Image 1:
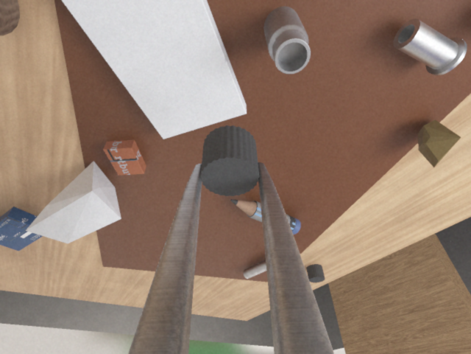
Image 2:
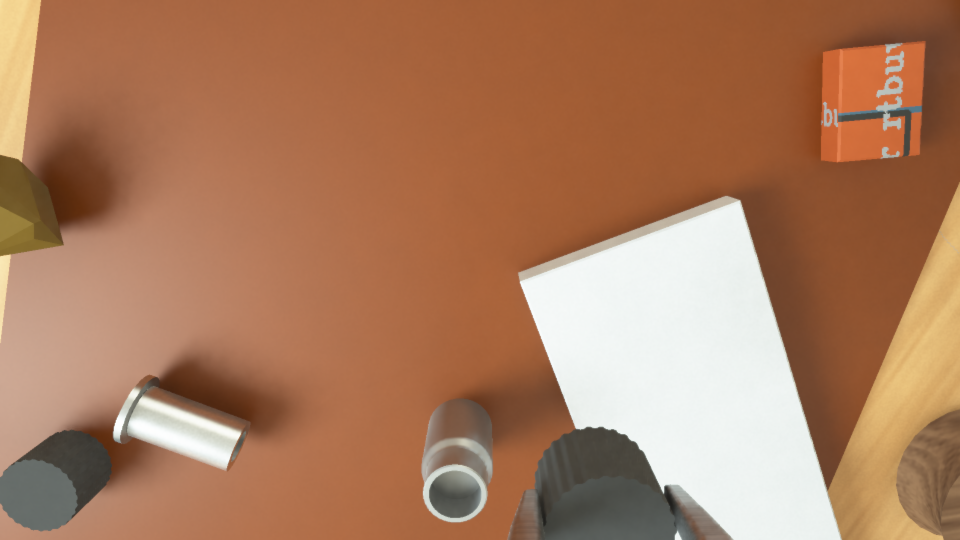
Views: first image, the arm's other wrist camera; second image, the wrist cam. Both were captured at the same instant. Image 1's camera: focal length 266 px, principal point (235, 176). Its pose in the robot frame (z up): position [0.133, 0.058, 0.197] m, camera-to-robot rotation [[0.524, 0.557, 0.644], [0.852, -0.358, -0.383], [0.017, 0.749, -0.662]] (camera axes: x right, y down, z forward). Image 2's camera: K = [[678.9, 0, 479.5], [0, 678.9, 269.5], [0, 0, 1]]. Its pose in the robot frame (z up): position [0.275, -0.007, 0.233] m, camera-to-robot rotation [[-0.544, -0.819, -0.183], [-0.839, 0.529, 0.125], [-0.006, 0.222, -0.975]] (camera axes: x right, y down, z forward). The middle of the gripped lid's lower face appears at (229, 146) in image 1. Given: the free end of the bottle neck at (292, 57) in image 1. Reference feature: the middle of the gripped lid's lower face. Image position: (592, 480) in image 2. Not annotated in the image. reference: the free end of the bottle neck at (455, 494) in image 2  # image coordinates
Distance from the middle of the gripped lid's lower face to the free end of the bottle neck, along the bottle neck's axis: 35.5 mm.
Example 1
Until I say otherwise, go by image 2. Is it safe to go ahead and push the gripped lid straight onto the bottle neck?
Not yet. Move the gripped lid 31.9 mm left and 22.2 mm away from the camera. Then slide it straight on.
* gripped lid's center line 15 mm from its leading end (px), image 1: (229, 170)
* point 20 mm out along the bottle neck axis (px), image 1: (299, 78)
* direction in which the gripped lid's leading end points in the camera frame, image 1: [-0.02, -0.75, 0.66]
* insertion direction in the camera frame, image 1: [-0.02, -0.75, 0.66]
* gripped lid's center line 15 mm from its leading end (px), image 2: (605, 522)
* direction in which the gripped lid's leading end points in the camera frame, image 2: [0.01, -0.22, 0.98]
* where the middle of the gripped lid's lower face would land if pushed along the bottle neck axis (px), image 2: (570, 407)
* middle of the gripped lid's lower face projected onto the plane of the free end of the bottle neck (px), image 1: (229, 102)
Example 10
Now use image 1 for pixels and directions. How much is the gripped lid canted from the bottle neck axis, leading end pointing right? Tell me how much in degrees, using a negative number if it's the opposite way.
0
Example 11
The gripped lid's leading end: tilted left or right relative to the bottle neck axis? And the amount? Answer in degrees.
0°
